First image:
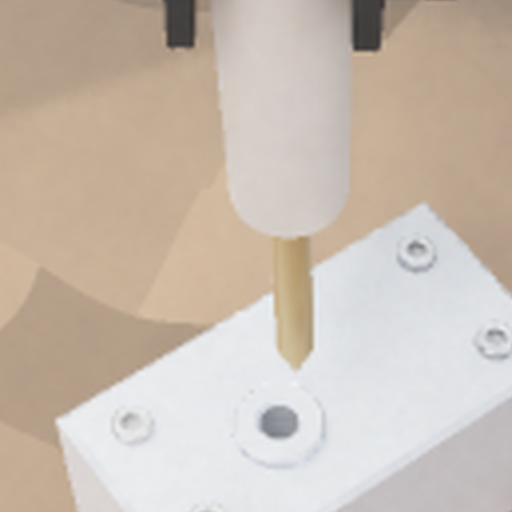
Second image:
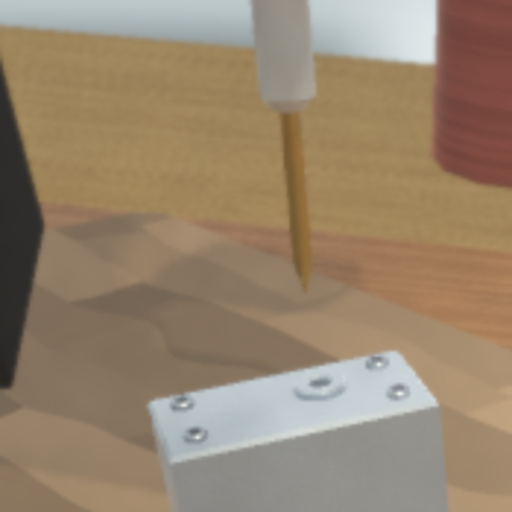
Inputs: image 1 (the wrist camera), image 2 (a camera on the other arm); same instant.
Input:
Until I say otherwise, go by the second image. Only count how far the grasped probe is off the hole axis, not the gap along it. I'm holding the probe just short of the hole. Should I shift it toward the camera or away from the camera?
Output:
I should shift it toward the camera.

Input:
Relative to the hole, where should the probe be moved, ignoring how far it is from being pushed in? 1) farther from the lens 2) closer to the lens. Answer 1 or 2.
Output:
2

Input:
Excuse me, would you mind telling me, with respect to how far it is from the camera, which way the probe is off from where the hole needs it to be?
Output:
Too far from the camera

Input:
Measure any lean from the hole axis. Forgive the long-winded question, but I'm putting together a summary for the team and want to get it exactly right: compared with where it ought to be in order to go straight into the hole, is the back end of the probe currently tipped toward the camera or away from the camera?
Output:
Away

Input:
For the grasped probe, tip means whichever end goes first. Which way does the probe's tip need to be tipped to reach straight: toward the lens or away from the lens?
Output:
Away from the lens, by 3°.

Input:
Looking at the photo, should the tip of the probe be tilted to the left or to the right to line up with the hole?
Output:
To the right.

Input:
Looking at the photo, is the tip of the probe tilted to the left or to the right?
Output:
To the left.
